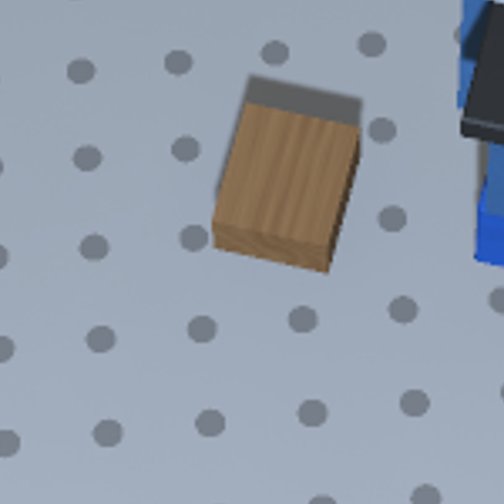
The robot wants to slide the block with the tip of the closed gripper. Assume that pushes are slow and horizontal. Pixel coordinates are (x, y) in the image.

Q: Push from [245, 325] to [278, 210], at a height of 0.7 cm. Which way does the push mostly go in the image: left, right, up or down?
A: up

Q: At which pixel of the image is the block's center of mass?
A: [287, 188]

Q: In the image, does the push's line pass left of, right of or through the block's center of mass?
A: Through it

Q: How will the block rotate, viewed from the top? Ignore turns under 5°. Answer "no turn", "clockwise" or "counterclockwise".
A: no turn
